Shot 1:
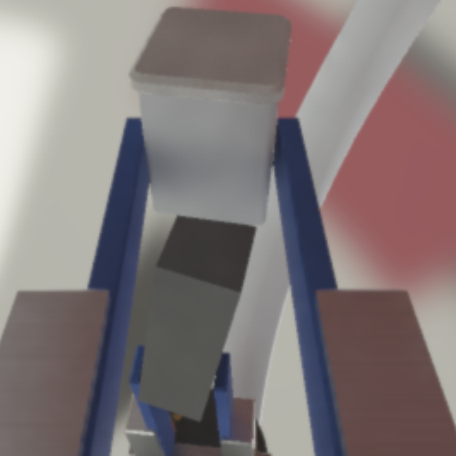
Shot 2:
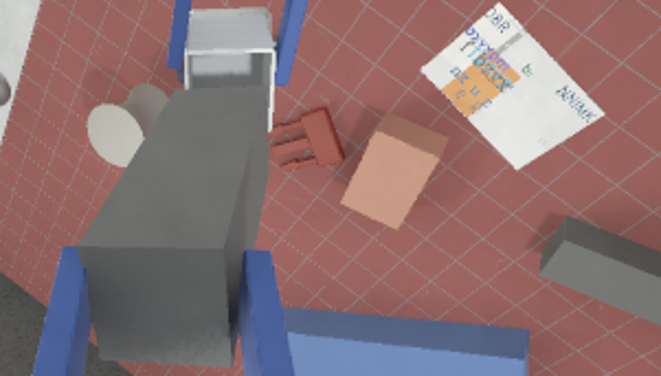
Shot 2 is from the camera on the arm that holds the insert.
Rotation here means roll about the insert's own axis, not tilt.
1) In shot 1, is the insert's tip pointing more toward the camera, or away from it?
toward

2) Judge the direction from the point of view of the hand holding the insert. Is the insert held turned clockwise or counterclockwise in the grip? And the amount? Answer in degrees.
7.4 degrees counterclockwise
